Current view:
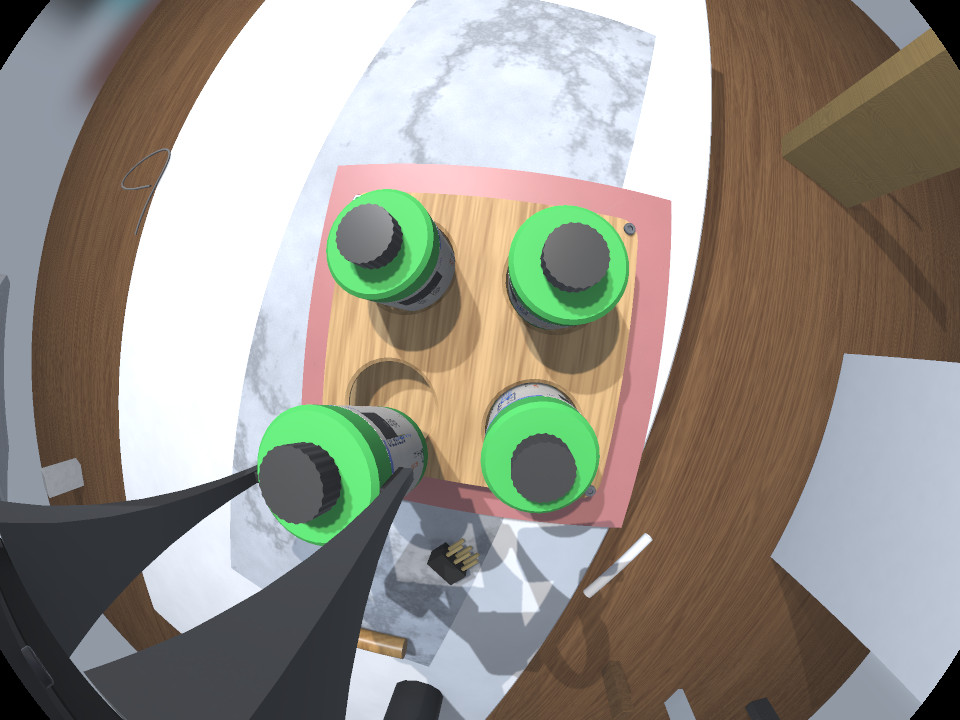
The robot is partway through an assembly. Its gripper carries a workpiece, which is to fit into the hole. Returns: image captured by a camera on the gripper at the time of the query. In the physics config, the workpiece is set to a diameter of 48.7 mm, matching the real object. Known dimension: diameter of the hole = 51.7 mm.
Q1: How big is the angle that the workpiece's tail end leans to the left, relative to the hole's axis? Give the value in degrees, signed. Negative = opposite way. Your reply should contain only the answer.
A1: -1
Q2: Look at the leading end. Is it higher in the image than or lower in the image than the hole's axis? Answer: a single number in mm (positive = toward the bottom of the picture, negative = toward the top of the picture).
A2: 21.3
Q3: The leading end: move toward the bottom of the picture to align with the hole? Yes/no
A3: no
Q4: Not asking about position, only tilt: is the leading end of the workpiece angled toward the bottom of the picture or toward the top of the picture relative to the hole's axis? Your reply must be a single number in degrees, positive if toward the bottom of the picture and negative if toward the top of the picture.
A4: 11
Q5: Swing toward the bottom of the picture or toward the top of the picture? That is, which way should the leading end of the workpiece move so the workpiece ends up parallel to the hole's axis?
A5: up
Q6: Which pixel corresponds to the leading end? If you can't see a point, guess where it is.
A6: [383, 452]
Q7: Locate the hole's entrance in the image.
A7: [389, 408]
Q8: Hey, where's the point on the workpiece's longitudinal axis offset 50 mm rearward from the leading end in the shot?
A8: [342, 467]
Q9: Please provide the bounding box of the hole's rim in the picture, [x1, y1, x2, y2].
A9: [347, 361, 435, 452]
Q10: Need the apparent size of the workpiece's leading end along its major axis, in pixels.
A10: 85 px
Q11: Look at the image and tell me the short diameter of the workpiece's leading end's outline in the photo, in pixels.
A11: 77 px
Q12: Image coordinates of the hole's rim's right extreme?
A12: [435, 409]
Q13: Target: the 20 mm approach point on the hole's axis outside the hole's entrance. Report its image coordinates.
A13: [376, 415]
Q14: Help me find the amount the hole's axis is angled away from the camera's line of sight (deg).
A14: 23 degrees
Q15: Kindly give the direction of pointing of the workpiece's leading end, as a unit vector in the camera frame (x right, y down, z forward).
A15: [0.07, 0.13, 0.99]
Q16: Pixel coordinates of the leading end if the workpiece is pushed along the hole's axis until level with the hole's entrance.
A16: [392, 445]
